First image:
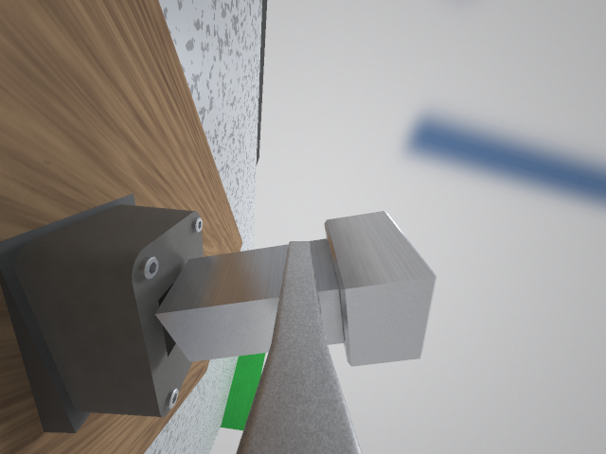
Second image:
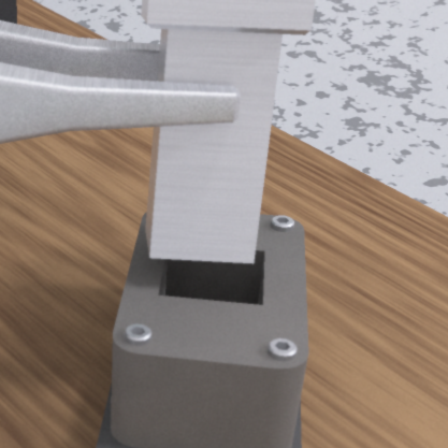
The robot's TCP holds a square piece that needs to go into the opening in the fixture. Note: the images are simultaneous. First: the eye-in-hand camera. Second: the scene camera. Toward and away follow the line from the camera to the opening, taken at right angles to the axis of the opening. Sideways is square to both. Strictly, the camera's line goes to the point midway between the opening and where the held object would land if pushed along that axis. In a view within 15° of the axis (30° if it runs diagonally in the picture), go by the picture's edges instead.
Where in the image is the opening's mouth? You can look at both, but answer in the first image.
(181, 304)

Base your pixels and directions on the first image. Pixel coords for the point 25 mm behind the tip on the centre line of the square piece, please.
(261, 297)

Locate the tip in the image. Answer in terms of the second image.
(196, 246)

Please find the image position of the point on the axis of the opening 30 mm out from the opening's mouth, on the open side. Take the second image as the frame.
(224, 155)

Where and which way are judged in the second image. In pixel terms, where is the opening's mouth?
(213, 272)

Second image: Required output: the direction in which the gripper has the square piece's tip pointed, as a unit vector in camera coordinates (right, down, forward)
[-0.04, 0.93, 0.37]

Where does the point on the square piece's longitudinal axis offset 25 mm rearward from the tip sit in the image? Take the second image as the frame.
(207, 139)

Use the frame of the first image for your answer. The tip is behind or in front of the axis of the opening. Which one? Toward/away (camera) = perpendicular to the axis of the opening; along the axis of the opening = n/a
in front

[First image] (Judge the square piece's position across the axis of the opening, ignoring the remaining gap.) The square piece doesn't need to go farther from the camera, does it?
Yes, it does.

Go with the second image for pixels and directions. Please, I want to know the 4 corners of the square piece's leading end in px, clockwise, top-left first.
(145, 230), (239, 235), (253, 263), (149, 258)

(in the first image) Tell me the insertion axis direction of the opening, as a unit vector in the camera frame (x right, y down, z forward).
[-1.00, -0.09, -0.03]

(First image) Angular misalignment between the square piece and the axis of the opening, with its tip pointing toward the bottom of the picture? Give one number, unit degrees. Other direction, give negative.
11

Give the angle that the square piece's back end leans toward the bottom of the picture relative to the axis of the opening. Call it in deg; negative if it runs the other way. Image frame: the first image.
-11

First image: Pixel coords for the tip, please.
(189, 307)

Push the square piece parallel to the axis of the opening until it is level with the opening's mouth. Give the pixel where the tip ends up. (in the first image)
(174, 306)

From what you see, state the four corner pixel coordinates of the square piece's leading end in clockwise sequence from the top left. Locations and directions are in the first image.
(188, 259), (211, 303), (189, 362), (154, 314)

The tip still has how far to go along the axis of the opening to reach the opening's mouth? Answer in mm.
5.0 mm

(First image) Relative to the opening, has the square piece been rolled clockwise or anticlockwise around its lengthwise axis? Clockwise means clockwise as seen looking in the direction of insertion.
anticlockwise

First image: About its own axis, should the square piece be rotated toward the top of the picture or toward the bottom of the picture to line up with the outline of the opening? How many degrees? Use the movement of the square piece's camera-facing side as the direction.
8° up

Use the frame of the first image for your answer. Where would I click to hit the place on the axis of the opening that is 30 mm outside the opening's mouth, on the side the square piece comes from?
(265, 311)

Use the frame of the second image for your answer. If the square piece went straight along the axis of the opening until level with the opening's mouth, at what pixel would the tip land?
(195, 263)

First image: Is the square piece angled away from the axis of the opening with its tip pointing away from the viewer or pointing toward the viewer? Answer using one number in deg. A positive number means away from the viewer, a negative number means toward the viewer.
10

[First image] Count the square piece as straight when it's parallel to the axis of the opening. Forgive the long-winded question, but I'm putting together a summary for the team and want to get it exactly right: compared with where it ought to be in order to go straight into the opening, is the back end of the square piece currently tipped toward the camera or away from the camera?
Toward

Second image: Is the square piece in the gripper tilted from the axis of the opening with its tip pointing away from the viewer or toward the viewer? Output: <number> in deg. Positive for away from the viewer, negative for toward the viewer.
-15

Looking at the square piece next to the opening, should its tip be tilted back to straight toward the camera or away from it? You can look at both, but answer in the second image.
Its tip should be tilted back away from the camera.

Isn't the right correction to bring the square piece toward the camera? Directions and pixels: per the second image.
Yes

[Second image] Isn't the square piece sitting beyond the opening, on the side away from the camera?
Yes
